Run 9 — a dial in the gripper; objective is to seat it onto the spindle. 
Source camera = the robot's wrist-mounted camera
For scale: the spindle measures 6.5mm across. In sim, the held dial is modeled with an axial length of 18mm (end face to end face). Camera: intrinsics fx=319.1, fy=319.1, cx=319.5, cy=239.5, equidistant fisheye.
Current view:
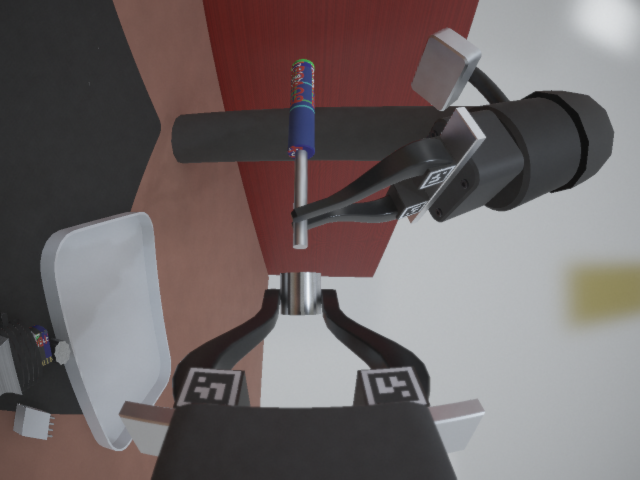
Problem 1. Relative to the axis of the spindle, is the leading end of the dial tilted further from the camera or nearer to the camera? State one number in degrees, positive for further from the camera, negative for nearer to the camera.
-10
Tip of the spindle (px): (300, 246)
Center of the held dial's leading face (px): (300, 273)
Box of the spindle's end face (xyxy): [293, 244, 307, 249]
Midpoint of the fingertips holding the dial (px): (300, 291)
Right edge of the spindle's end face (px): (307, 246)
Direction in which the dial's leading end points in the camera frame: [-0.02, -0.99, 0.17]
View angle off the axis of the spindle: 72°
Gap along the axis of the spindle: 12.2 mm
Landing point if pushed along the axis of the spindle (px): (300, 248)
